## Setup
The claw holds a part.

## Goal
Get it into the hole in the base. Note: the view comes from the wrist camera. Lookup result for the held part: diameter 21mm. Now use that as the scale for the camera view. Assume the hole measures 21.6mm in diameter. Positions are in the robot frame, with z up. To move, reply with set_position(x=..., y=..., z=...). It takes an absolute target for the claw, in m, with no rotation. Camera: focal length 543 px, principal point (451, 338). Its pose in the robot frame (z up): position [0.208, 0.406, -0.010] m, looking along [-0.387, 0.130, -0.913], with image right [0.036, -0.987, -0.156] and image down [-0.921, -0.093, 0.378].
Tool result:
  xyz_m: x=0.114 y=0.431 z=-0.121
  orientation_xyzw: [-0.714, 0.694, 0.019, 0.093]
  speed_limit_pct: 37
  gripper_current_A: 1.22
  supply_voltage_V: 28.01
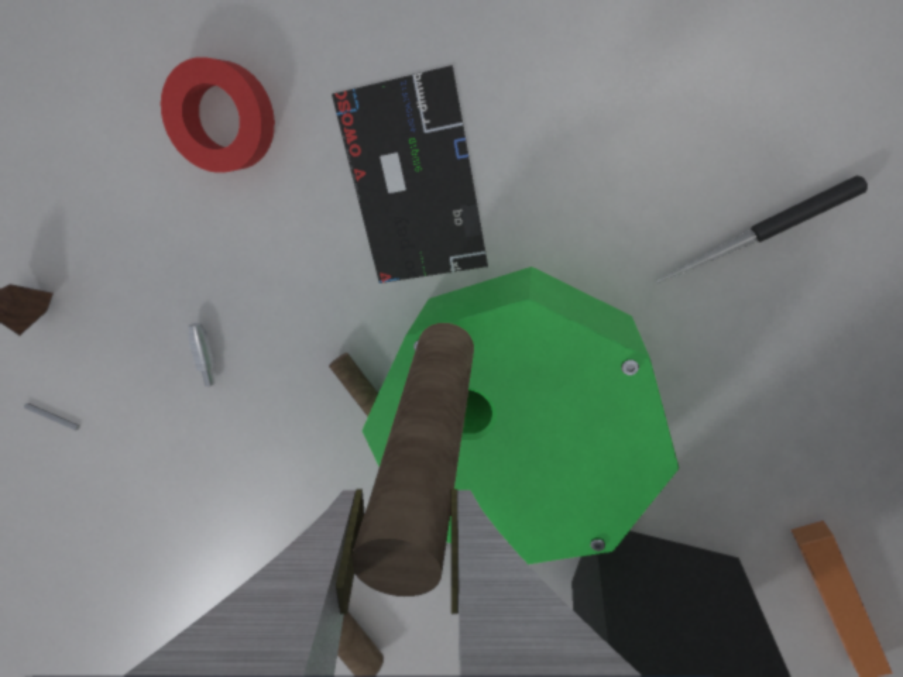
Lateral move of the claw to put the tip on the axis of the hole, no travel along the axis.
set_position(x=0.077, y=0.424, z=-0.121)

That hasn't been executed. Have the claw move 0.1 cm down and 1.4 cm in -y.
set_position(x=0.114, y=0.417, z=-0.122)

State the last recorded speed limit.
37%
